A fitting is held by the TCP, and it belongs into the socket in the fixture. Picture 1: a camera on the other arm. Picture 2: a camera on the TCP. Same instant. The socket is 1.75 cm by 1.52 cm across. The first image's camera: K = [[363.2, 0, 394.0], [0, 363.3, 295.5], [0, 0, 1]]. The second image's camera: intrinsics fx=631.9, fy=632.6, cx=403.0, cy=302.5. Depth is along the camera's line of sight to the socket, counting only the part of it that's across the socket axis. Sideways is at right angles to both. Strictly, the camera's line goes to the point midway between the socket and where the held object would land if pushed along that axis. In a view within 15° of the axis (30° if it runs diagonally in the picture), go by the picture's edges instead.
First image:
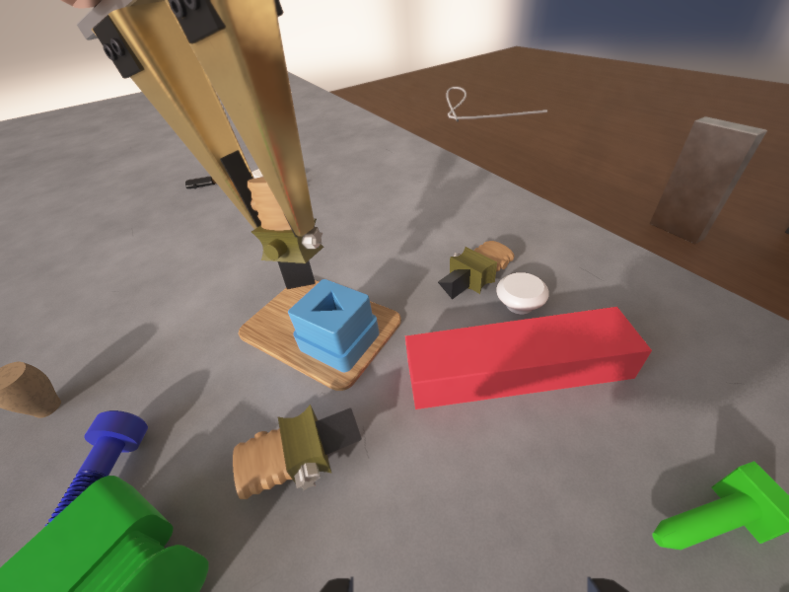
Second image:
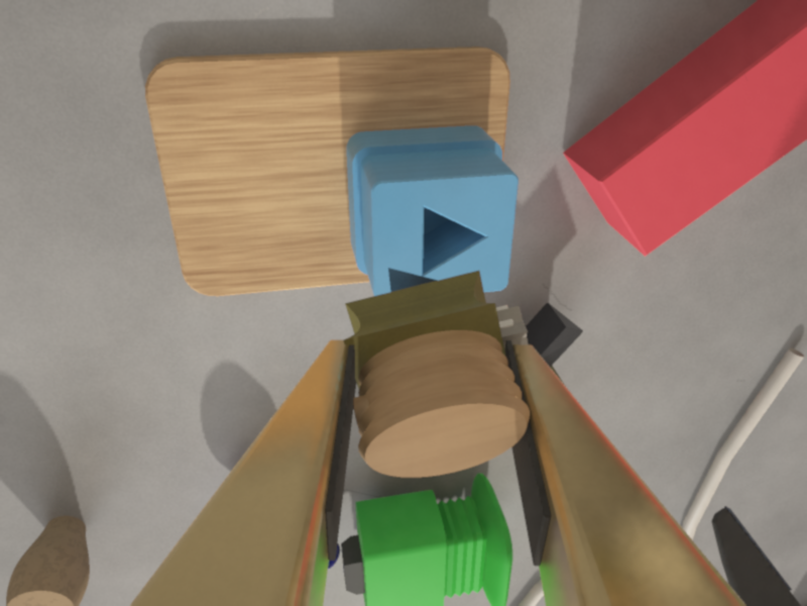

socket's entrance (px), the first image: (328, 303)
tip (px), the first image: (301, 282)
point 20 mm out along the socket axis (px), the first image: (319, 275)
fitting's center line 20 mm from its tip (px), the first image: (291, 247)
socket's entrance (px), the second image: (444, 240)
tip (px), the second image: (415, 292)
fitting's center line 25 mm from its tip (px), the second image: (426, 346)
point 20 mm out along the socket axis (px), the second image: (468, 282)
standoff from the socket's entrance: 14 mm
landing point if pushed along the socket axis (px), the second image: (402, 261)
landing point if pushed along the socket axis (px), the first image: (309, 303)
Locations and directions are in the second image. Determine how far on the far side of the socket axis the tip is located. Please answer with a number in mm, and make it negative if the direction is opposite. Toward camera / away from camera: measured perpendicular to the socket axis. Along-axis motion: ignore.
0
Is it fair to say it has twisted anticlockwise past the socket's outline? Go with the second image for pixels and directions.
Yes
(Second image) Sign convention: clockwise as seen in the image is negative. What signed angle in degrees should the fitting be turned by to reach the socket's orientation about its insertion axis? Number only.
-13
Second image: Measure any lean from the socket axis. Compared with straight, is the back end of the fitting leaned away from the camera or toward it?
Toward the camera
